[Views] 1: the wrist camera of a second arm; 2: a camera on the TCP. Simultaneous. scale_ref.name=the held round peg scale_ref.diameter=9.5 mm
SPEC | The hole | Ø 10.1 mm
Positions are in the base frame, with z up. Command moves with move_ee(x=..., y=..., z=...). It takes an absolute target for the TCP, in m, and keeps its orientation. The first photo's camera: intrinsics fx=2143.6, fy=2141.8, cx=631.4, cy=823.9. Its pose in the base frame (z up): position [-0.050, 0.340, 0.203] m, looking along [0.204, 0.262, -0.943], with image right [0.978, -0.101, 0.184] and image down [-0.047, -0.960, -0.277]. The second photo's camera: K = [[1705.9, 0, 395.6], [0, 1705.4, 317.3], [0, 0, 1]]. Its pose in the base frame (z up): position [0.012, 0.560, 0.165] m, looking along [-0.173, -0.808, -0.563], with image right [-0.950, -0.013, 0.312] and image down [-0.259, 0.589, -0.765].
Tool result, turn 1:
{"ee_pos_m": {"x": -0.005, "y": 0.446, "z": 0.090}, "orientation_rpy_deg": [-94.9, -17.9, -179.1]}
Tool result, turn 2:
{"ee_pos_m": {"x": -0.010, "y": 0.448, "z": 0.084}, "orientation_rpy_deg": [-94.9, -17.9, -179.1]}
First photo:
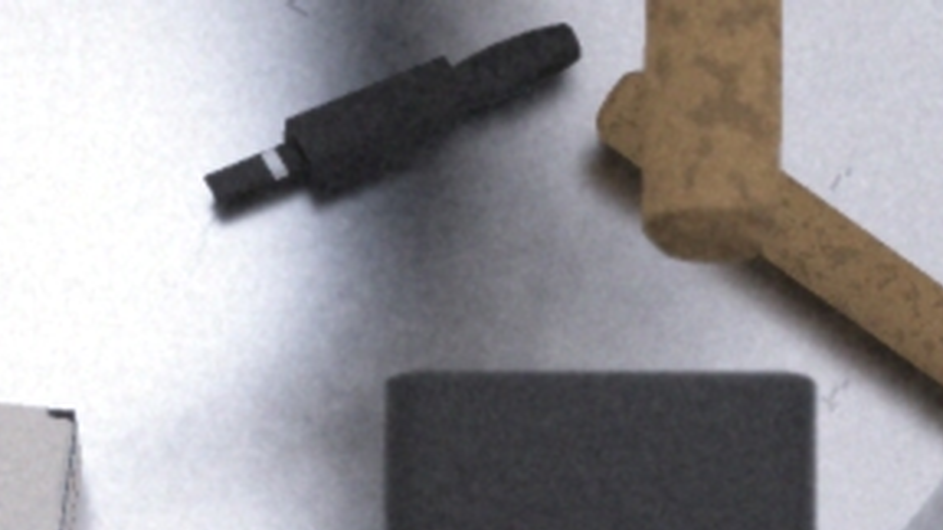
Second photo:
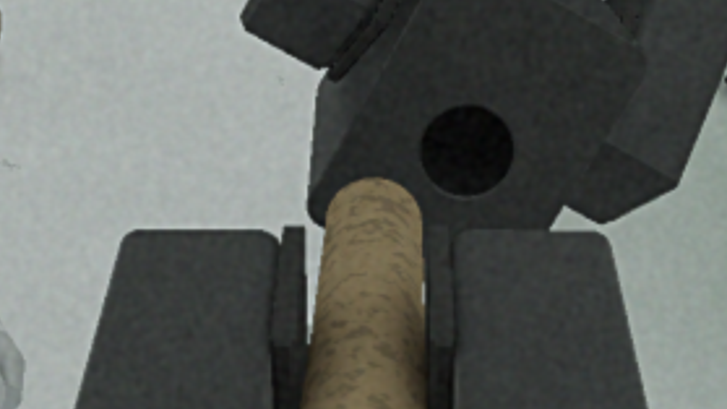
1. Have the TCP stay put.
move_ee(x=-0.010, y=0.448, z=0.084)
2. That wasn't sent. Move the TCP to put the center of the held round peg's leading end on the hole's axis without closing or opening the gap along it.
move_ee(x=-0.019, y=0.447, z=0.090)
